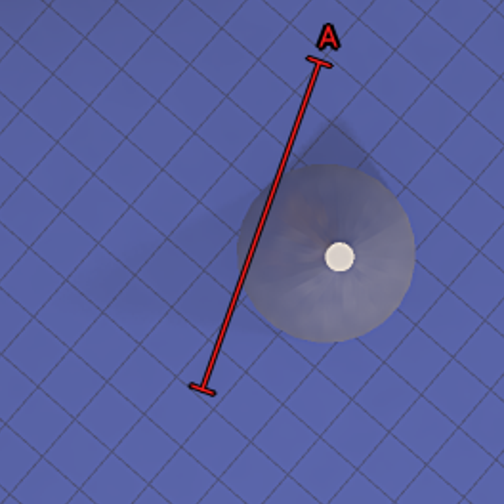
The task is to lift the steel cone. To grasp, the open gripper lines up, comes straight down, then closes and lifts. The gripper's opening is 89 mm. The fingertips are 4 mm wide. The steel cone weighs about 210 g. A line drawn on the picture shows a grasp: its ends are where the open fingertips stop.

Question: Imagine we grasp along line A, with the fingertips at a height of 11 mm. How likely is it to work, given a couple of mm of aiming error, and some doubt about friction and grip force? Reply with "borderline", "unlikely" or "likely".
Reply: unlikely
